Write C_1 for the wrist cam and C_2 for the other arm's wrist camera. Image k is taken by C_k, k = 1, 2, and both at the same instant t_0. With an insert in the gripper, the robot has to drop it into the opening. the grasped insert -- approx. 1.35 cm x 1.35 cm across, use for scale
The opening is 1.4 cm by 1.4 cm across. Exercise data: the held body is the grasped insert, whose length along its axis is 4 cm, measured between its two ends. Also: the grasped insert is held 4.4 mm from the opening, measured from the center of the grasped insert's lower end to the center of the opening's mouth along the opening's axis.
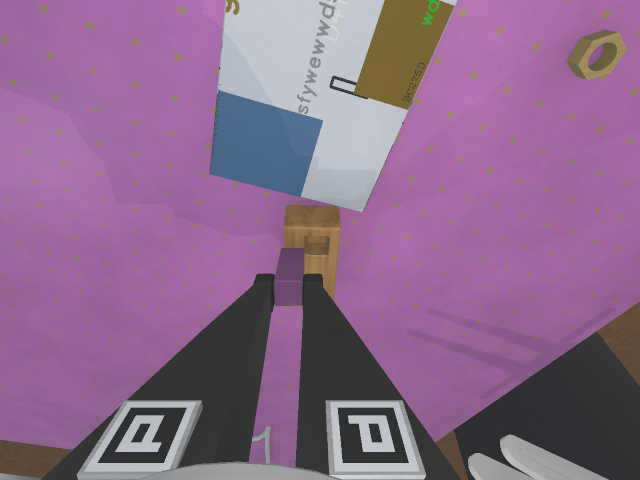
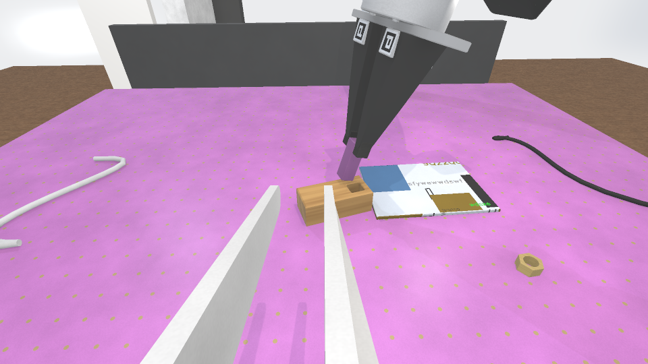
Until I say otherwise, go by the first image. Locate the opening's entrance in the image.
[316, 246]
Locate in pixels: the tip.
[292, 258]
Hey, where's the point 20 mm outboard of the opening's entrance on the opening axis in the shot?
[316, 270]
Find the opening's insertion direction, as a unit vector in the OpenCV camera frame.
[0.02, -0.62, 0.79]
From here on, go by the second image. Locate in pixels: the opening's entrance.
[355, 187]
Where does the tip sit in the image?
[344, 177]
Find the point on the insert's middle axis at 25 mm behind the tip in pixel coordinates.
[352, 155]
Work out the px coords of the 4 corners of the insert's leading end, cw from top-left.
[336, 173], [347, 174], [352, 180], [341, 180]
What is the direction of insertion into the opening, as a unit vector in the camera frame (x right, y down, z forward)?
[0.01, 0.82, 0.58]
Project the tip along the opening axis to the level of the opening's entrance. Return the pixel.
[344, 180]
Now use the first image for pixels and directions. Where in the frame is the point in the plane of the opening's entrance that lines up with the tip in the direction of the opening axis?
[293, 253]
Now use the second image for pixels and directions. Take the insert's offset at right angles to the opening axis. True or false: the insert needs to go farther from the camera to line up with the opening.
False
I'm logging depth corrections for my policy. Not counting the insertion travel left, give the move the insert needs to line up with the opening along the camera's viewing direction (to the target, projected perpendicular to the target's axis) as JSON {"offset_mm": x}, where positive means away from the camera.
{"offset_mm": -10}
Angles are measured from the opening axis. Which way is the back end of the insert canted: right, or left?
It's canted right.
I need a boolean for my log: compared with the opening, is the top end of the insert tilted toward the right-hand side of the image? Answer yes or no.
yes
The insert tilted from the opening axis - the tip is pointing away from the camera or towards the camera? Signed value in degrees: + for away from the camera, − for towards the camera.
-6
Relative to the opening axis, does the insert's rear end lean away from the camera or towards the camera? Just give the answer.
away
